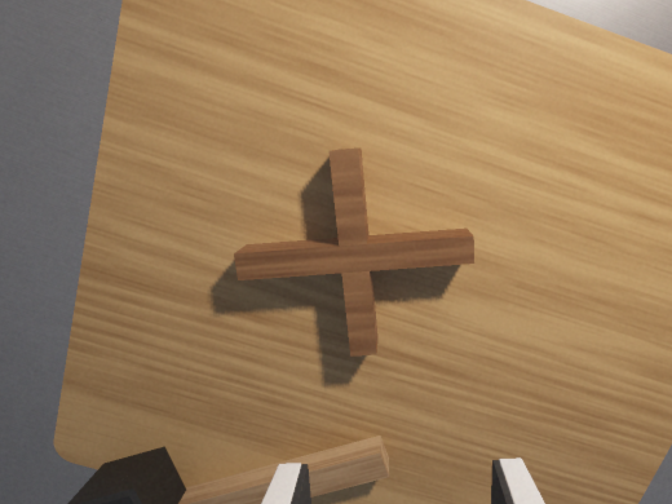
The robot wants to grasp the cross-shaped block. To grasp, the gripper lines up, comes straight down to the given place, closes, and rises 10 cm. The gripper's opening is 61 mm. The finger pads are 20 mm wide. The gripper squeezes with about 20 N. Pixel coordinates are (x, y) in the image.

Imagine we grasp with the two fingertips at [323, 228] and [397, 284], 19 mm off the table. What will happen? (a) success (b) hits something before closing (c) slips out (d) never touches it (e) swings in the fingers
a
